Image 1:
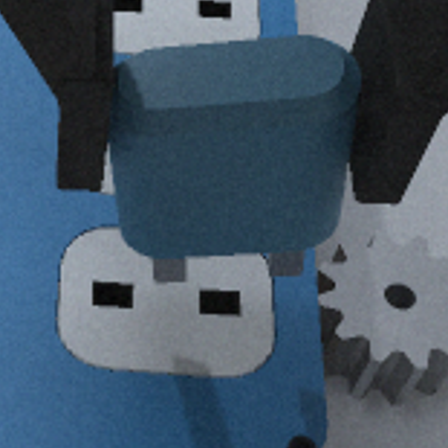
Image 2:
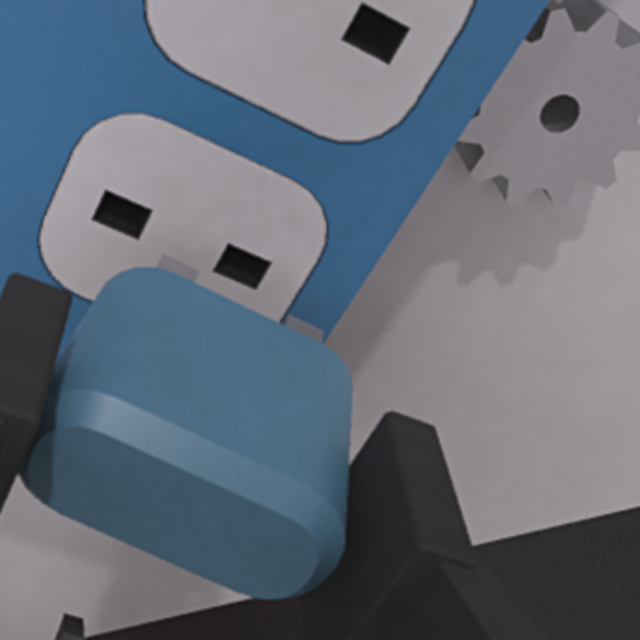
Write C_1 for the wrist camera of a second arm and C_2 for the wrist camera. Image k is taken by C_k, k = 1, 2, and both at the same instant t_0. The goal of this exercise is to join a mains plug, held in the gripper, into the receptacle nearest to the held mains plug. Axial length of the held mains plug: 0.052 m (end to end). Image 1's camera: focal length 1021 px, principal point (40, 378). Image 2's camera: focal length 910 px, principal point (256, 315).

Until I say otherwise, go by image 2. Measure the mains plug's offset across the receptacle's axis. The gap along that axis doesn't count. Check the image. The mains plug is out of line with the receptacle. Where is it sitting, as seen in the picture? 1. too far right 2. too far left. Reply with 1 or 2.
1

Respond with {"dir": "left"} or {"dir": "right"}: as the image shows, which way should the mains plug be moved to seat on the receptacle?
{"dir": "left"}

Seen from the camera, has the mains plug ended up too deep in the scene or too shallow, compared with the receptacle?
Too deep

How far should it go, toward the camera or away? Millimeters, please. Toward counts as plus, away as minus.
+5 mm

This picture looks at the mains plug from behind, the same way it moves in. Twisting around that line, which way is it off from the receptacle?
Counterclockwise.

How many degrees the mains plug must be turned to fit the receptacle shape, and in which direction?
2° clockwise

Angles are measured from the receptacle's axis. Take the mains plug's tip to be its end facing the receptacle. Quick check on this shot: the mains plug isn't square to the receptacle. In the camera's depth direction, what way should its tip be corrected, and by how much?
Toward the camera, 4°

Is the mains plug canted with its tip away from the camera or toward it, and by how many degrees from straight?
Tip away from the camera, 4°

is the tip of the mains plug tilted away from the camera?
yes

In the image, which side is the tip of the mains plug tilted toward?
Right

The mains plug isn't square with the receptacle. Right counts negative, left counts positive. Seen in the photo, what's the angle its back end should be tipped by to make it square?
-9°
